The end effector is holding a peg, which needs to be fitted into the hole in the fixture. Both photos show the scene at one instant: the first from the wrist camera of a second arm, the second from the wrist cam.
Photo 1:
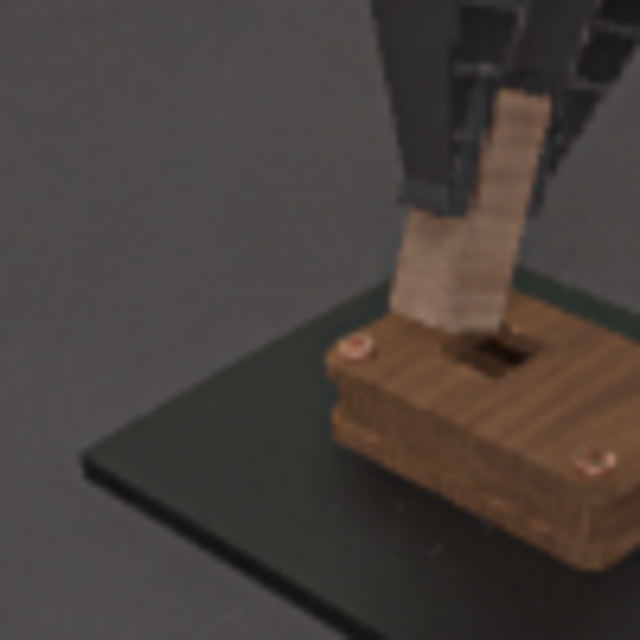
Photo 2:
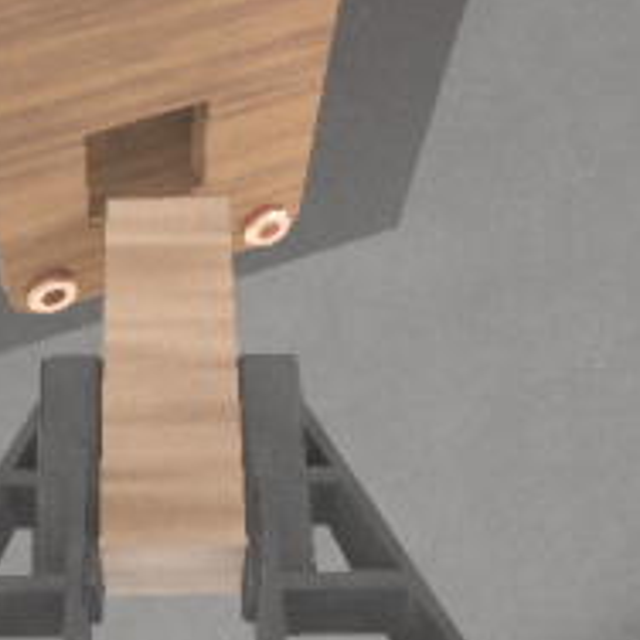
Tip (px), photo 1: x=444, y=318
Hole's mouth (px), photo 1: x=493, y=348
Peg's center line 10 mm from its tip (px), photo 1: x=455, y=267
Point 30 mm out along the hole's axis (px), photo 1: x=491, y=202
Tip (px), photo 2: x=167, y=234
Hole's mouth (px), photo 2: x=147, y=163
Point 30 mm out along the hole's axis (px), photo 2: x=253, y=362
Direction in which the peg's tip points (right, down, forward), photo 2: [-0.01, -0.84, 0.54]
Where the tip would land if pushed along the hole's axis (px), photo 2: x=158, y=216
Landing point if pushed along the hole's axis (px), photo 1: x=444, y=333
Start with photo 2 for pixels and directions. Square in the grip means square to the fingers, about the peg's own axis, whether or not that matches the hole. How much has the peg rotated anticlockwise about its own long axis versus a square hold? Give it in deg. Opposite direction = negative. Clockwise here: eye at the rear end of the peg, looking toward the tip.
0.0
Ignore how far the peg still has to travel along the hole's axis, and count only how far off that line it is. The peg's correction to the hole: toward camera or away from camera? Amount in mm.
Toward camera, 10.5 mm.
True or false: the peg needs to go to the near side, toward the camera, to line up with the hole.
True
